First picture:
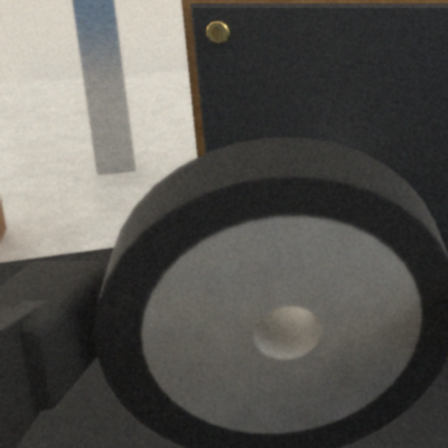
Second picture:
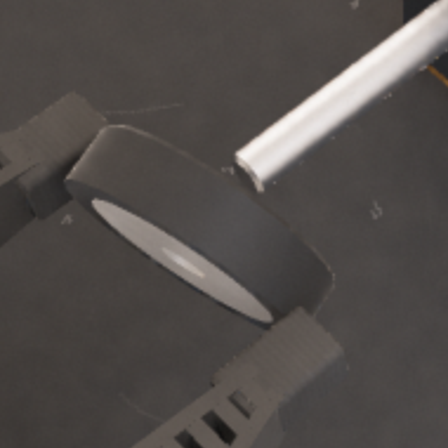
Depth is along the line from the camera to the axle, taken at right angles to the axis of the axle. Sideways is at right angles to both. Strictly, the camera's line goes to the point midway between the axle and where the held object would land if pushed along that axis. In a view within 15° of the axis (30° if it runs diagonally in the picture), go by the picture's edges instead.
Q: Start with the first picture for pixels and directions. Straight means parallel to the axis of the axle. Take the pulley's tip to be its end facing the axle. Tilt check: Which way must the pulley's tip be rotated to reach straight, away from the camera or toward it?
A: The tip must be rotated 4° away from the camera.

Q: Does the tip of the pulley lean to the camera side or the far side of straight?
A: It leans to the camera side, by 4°.

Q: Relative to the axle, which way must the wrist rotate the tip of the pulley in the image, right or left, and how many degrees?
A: Right, 17 degrees

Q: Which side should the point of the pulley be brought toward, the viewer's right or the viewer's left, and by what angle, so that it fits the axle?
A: The viewer's right, 17°

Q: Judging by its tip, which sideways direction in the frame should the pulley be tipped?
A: Right

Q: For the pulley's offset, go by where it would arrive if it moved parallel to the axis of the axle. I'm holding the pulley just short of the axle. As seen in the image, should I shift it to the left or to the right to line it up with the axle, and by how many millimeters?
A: To the left, 1.9 mm

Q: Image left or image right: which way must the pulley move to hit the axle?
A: Image left

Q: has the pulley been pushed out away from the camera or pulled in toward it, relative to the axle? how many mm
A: pulled in toward the camera, 5.5 mm

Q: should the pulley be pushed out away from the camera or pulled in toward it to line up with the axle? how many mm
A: pushed out away from the camera, 5.5 mm
